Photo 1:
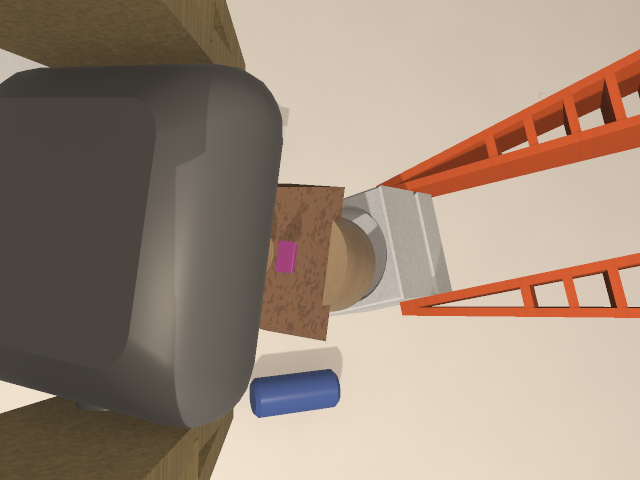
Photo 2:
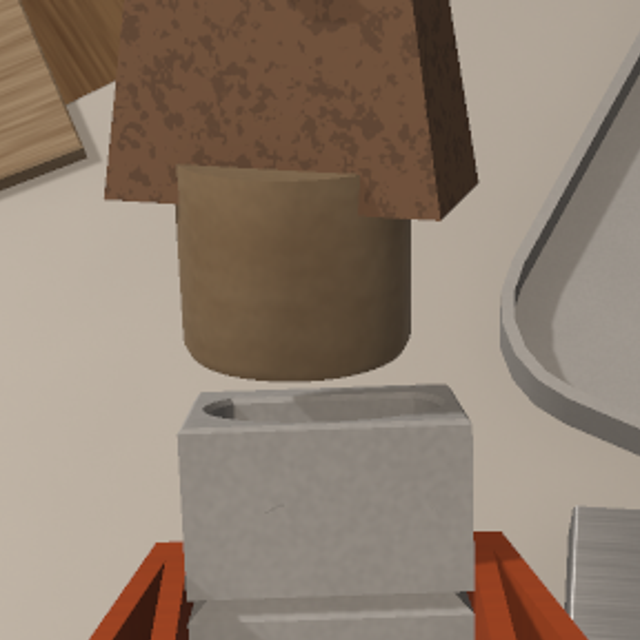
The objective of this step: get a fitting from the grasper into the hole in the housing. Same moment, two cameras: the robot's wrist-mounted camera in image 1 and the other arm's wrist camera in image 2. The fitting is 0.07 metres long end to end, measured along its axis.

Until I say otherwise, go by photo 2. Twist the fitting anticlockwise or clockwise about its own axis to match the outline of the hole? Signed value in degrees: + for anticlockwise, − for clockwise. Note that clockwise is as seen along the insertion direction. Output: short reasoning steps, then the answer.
Across its tip, its midline runs from (198, 336) to (400, 354)
Matched to the hole, that would run from (190, 347) to (404, 342)
So it's rolled about 19° clockwise
Answer: 19
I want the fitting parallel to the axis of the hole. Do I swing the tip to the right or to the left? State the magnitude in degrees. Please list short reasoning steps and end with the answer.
Tip at (297, 345)
20 mm back along its center line: (289, 93)
If it were straight, that would be at (287, 88)
The difference has a component of 2.4 px to the right
At about 12.95 px/mm, that's 2.4 / 12.95 = 0.2 mm
Its rear end leans asin(0.2 / 20) = 1° that way, so its tip points to the left
Answer: Right, 1 degree
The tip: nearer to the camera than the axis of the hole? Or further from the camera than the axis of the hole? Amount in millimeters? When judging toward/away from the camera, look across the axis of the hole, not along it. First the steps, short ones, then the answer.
Photo 2: tip at (297, 345), hole at (323, 404)
Photo 1: tip at (332, 264), hole at (344, 254)
Let g be the gap along the axis, d the offset away from photo 2's camera, and s the offset to the right in photo 2
s ≈ -2.0 mm
In photo 2 it looks 4.9 mm out along the axis: 0.99 g + 0.13 d = 4.9
In photo 1 it looks 2.3 mm out along the axis: 0.56 g + 0.8 d + 0.2 s = 2.3
Solving: g = 5.0 mm, d = -0.1 mm
Answer: Nearer, 0.1 mm
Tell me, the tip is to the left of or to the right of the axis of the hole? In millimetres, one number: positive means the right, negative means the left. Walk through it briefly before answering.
Tip at (297, 345), hole at (323, 404)
Gap along the axis ≈ 4.9 mm
Pushed straight in, it lands at (299, 405)
Its miss has a component of 24.2 px to the left
Scale that way ≈ 12.12 px/mm
Offset = 24.2 / 12.12 = 2.0 mm
Answer: -2.0
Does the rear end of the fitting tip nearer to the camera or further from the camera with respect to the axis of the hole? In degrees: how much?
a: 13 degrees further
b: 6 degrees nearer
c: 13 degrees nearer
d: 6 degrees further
c
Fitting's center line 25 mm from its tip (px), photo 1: (271, 255)
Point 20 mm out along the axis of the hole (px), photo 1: (280, 253)
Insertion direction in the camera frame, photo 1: [0.60, 0.02, 0.80]
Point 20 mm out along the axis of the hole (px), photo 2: (315, 153)
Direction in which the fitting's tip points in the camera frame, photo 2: [0.02, 0.88, 0.48]
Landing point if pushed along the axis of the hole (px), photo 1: (346, 263)
